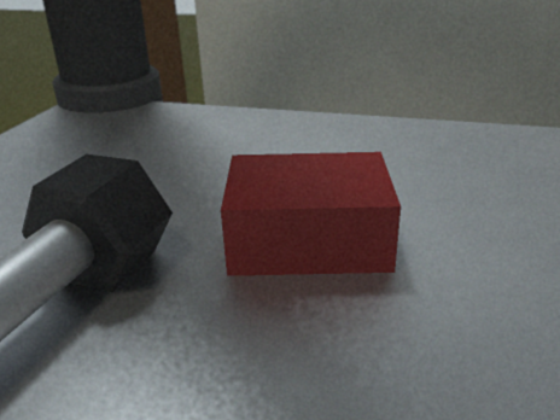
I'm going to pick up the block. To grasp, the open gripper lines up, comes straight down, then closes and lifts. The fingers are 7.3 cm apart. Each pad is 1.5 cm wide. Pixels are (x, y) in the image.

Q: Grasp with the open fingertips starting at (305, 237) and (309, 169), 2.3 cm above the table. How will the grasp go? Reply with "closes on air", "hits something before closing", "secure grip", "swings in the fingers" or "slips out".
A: secure grip
